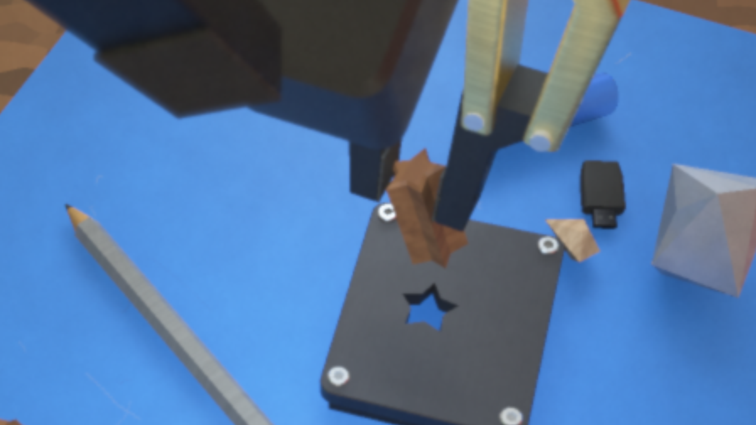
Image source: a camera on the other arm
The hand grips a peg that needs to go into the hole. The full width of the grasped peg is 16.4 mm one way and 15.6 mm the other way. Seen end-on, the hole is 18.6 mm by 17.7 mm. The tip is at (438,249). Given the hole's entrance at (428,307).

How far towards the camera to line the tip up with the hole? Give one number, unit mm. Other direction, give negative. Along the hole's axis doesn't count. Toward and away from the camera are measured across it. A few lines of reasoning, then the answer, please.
Tip at (438,249), hole at (428,307)
Gap along the axis ≈ 28.8 mm
Pushed straight in, it lands at (426,304)
Its miss has a component of 1.9 px farther from the camera
Scale that way ≈ 2.66 px/mm
Offset = 1.9 / 2.66 = 0.7 mm
Final answer: 0.7
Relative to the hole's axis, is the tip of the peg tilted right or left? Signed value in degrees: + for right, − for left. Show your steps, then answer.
Tip at (438,249)
30 mm back along its center line: (414,175)
If it were straight, that would be at (454,179)
The difference has a component of 39.8 px left
At about 3.86 px/mm, that's 39.8 / 3.86 = 10.3 mm
Its back end leans asin(10.3 / 30) = 20° that way, so its tip points right
Final answer: 20
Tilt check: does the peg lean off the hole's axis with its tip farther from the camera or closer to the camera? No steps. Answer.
Closer
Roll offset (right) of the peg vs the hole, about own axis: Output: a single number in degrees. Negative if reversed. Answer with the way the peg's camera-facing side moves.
-9
